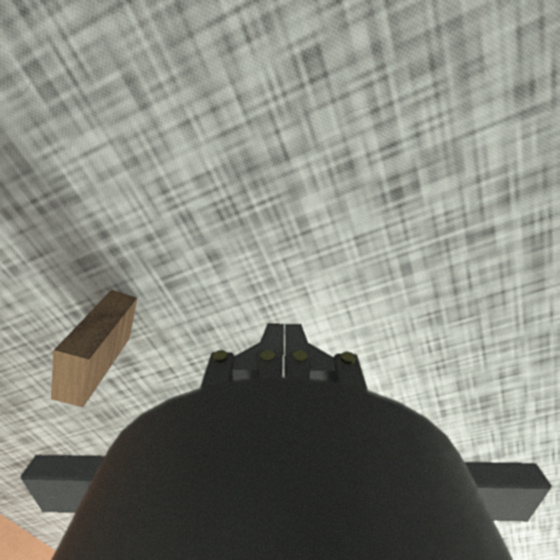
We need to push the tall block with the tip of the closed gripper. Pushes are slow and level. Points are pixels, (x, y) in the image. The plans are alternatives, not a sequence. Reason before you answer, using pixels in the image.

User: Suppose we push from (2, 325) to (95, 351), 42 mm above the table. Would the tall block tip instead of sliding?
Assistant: Center of mass: (98, 343)
The push is 42 mm up, and the edge of the base is 10 mm past the center of mass.
Tipping takes table friction over about 0.2, and most tables have more.
Answer: Yes

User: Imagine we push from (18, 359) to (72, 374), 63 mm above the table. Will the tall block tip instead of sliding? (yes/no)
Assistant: Center of mass: (98, 343)
The push is 63 mm up, and the edge of the base is 10 mm past the center of mass.
Tipping takes table friction over about 0.2, and most tables have more.
Answer: yes
